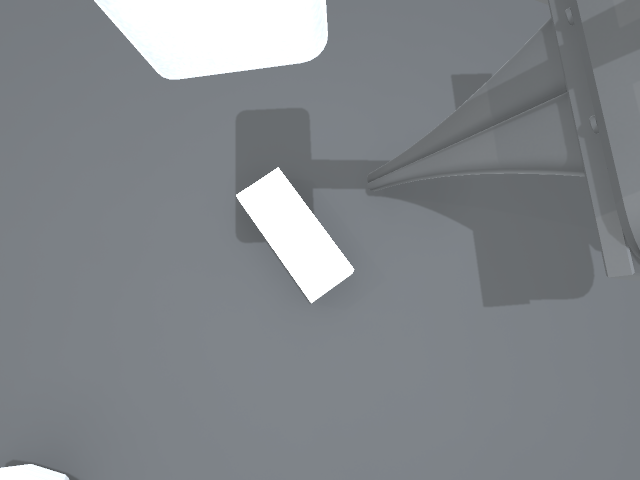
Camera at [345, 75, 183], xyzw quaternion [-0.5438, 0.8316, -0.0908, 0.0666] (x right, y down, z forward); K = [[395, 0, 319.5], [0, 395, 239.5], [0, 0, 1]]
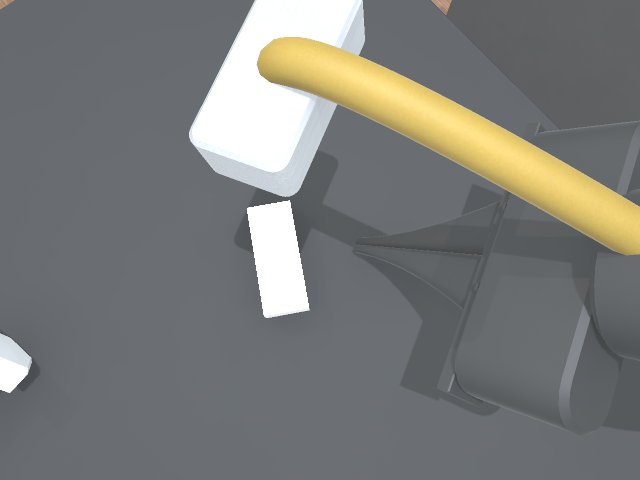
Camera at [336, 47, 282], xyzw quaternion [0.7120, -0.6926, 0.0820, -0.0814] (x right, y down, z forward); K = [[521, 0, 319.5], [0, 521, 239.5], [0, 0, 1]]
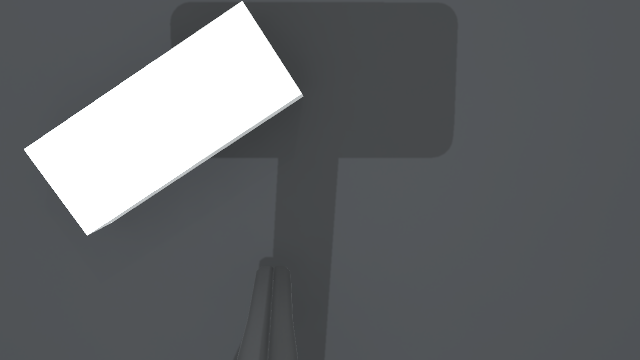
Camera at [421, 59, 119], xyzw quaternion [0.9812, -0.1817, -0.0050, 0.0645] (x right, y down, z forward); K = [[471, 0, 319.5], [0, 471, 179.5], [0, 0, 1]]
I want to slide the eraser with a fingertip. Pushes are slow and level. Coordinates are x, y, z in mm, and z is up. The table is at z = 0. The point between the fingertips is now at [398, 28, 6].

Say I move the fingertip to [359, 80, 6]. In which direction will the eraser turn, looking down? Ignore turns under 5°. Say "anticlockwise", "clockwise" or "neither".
clockwise

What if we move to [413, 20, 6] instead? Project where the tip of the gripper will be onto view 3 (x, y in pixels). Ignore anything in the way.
[340, 276]
